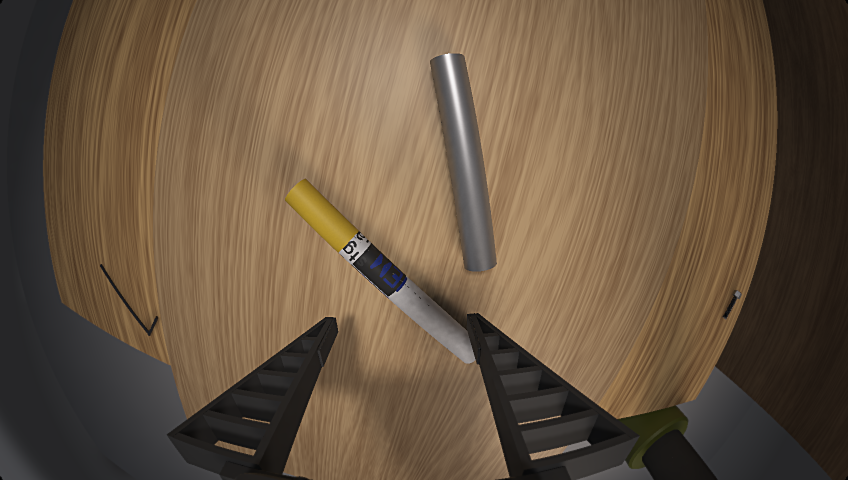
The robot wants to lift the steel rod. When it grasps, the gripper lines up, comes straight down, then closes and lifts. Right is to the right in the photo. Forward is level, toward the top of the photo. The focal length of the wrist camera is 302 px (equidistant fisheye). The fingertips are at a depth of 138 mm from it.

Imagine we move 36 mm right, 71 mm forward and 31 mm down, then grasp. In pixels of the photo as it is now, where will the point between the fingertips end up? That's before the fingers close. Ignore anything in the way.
(471, 166)

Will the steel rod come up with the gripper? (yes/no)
yes

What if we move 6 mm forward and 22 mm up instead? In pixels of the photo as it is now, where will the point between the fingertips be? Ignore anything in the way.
(398, 338)

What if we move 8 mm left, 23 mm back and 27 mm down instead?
(390, 335)
